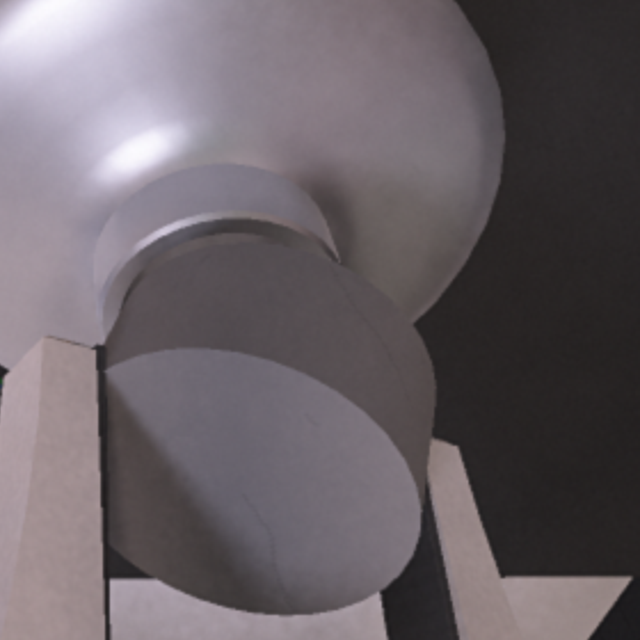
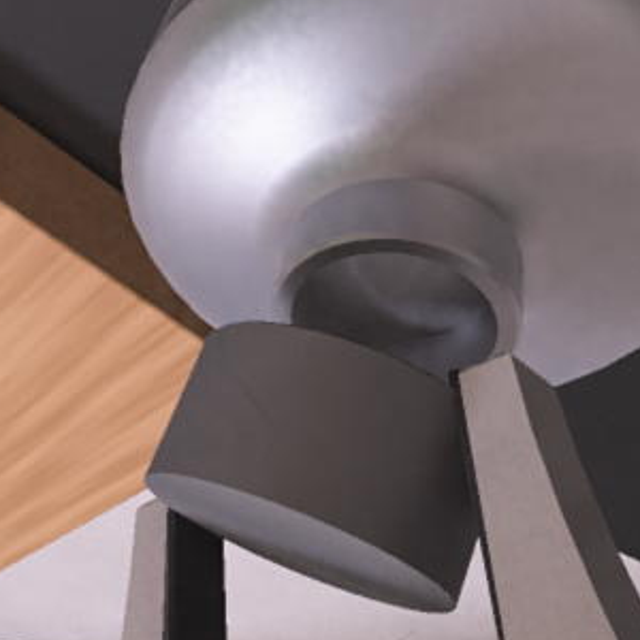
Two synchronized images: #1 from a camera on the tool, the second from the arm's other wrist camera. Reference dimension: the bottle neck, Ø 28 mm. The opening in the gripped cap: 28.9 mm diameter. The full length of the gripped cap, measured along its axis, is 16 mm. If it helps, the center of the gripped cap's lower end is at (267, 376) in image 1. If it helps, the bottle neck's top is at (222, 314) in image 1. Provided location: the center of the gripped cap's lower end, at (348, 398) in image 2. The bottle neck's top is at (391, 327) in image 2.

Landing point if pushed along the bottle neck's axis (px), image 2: (365, 301)
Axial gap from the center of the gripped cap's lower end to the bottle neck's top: 14.0 mm
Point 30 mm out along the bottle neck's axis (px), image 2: (358, 561)
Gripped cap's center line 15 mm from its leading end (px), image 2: (296, 536)
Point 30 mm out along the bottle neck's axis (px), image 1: (269, 540)
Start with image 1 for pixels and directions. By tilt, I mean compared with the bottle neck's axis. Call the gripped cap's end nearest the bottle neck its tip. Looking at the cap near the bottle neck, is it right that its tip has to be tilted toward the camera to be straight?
Yes
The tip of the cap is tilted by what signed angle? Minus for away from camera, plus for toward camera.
-9.1°
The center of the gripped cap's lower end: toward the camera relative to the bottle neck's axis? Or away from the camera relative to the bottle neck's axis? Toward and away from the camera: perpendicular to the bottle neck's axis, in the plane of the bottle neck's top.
Toward
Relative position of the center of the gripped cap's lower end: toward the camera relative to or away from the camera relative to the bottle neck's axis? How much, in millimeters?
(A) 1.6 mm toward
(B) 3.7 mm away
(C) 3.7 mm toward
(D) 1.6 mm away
C
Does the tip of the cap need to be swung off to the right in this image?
No.
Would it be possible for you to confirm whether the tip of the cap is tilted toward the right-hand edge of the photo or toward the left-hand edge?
It is tilted toward the right-hand edge.
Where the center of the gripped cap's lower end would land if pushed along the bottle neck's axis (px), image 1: (245, 284)
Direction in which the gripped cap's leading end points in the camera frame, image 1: [0.34, -0.55, 0.76]
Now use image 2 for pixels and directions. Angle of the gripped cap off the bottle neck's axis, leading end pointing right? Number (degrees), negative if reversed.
11.0
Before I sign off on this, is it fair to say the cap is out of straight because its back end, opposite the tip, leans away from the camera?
Yes
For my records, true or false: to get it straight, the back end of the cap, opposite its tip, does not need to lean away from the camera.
True
